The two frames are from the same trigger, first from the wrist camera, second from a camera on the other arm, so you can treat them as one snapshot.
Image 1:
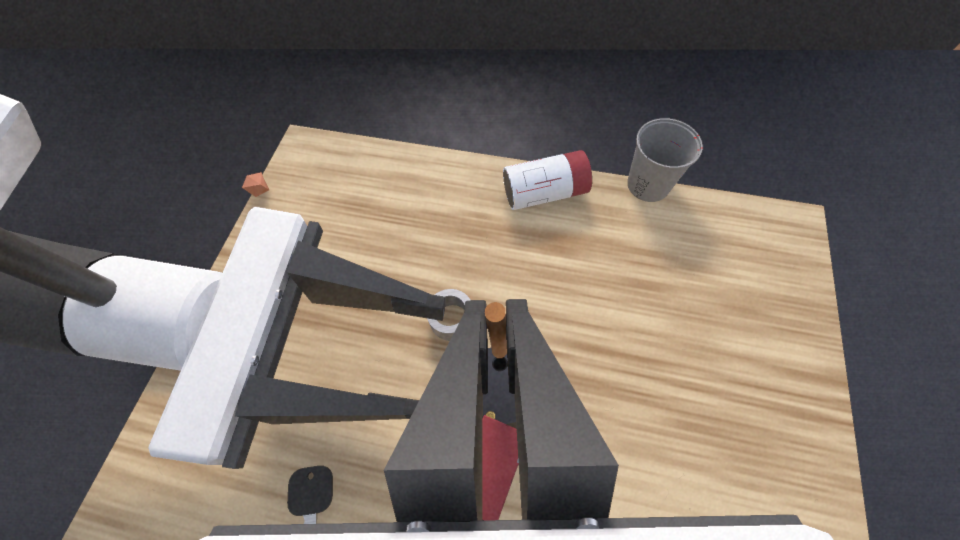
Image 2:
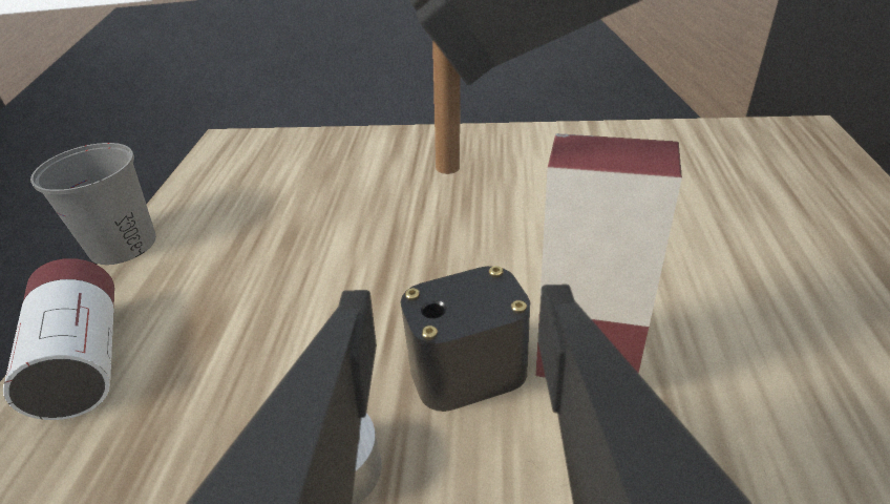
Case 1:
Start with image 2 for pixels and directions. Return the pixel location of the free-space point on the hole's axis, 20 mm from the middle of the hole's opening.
(429, 266)
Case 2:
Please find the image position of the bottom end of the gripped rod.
(447, 167)
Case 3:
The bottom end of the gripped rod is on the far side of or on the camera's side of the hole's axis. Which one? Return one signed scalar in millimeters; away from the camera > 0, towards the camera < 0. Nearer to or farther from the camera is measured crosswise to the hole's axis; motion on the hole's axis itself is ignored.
0.7
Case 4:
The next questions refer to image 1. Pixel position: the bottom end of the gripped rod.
(499, 350)
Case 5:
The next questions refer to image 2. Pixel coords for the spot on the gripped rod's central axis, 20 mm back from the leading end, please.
(447, 104)
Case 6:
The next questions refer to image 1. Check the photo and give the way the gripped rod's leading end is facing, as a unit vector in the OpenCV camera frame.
[0.05, 0.39, 0.92]
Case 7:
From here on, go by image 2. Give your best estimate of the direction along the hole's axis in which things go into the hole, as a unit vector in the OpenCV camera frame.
[0.06, 0.78, 0.62]
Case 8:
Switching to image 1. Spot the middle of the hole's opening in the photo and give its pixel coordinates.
(499, 363)
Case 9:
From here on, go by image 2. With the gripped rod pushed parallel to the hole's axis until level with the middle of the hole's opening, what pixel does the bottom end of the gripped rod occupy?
(456, 306)
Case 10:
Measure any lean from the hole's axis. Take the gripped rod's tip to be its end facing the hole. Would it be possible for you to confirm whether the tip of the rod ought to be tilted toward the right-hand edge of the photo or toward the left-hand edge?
It ought to be tilted toward the right-hand edge.
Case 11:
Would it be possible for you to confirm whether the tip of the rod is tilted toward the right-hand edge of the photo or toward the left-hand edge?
It is tilted toward the left-hand edge.
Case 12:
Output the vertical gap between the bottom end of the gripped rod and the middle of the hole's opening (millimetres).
56.3
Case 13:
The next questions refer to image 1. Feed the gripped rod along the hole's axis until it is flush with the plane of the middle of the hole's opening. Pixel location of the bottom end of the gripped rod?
(499, 377)
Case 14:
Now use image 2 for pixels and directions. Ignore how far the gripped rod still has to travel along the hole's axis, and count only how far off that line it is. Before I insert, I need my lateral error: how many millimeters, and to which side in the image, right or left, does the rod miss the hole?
8.2 mm, right
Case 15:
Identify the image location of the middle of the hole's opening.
(433, 309)
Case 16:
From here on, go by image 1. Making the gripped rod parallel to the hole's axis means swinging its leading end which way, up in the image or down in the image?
down
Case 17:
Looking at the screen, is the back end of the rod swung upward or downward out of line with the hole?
downward
